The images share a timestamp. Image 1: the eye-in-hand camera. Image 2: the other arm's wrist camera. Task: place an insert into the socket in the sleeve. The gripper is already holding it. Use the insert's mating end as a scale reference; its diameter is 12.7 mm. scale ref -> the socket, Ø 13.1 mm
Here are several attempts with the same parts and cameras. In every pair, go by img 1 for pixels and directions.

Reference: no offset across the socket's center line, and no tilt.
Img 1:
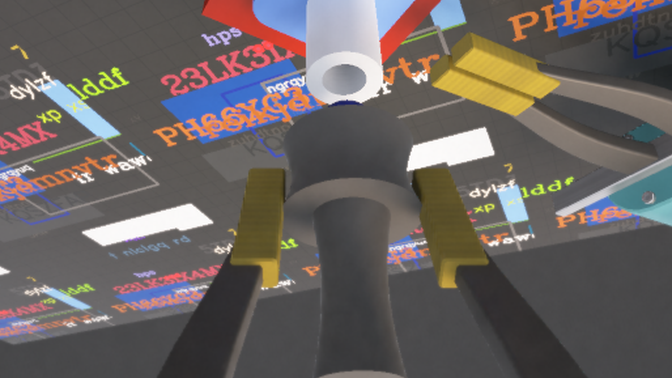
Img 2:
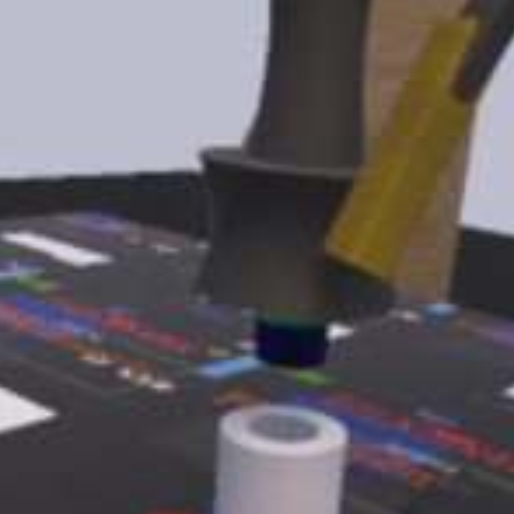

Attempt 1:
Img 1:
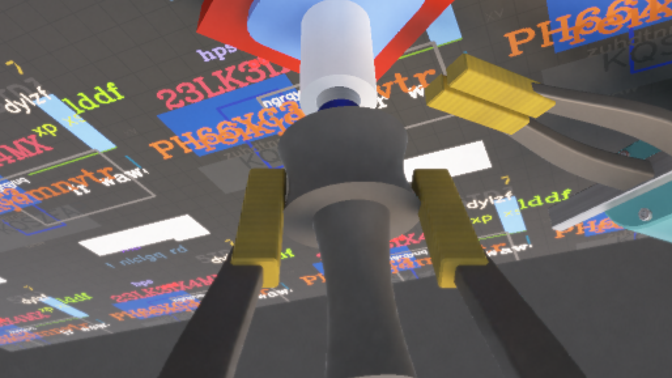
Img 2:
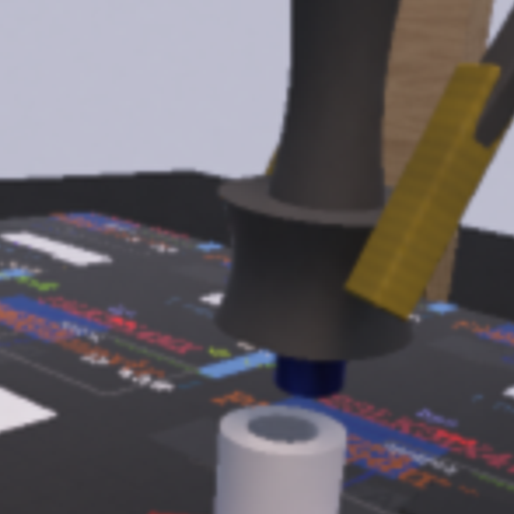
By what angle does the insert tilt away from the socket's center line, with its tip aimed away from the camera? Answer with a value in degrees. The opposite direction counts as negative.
-2
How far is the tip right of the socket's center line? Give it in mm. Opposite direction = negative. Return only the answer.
0
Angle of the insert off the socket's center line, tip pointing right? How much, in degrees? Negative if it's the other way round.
-4
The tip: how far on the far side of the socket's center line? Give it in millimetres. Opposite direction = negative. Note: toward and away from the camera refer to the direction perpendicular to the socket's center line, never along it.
-4
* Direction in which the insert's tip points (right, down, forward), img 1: [-0.06, -0.79, 0.61]
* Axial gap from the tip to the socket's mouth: 8 mm

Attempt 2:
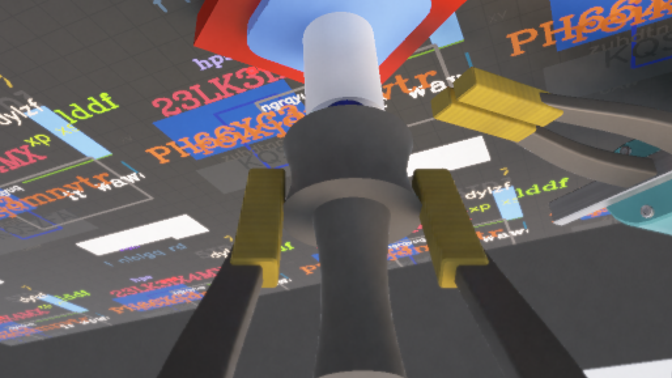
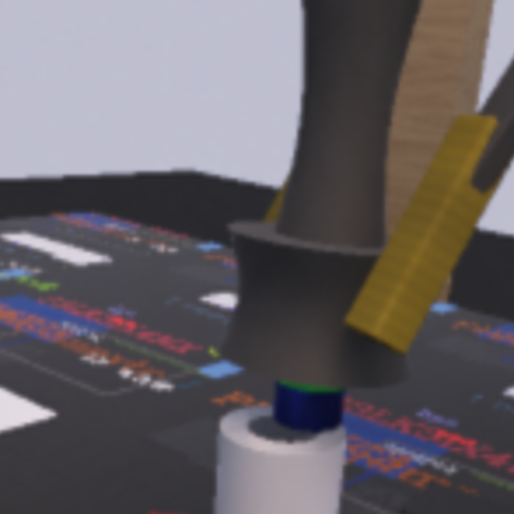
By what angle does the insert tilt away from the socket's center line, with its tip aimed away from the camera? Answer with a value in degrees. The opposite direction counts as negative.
3
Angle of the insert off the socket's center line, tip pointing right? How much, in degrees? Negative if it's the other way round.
2
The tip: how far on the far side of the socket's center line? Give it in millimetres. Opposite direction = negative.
-5
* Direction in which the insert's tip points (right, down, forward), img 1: [0.00, -0.76, 0.64]
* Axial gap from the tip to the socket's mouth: 1 mm
